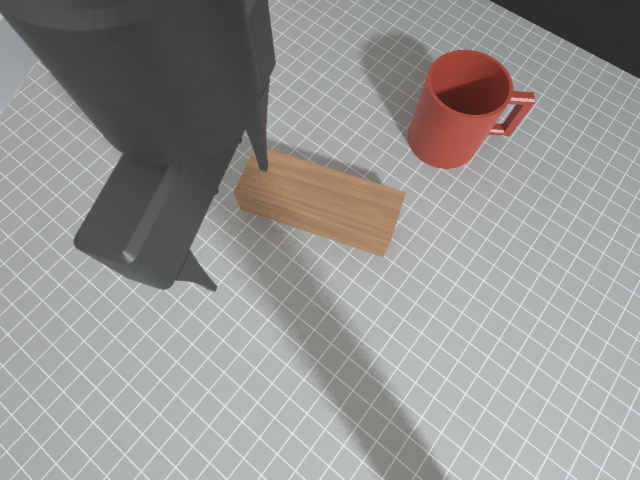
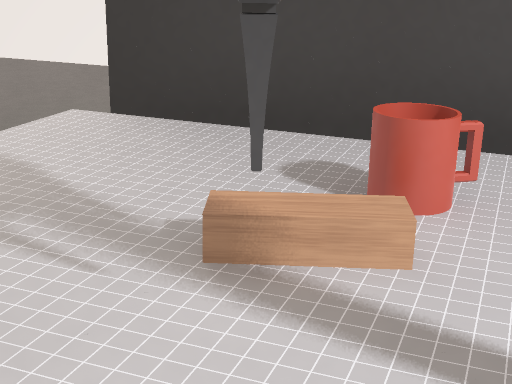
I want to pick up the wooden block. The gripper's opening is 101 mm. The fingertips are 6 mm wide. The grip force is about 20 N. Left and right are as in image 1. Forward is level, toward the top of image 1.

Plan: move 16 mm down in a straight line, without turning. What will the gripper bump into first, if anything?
Nothing
